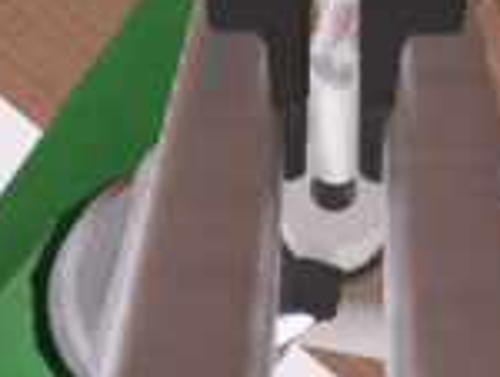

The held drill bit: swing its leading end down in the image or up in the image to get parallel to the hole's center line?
up
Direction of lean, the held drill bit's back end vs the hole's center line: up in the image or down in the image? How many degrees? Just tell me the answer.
up, 2°
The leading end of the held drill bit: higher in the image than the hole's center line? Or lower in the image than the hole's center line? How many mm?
lower, 2.5 mm
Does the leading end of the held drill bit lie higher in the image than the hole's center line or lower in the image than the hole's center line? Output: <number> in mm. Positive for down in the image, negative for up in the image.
2.5
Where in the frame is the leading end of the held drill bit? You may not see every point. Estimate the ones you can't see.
(335, 160)
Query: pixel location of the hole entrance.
(333, 188)
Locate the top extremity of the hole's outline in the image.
(333, 165)
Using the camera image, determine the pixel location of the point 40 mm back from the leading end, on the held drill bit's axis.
(335, 44)
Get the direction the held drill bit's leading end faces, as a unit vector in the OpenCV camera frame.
[0.03, 0.44, 0.90]
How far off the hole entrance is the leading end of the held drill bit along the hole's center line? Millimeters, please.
Hard to tell from nearly end-on: about 24 to 44 mm. A look from the side would settle it.
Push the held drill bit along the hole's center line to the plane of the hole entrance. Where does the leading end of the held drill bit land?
(334, 206)
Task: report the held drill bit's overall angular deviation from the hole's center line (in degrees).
2°
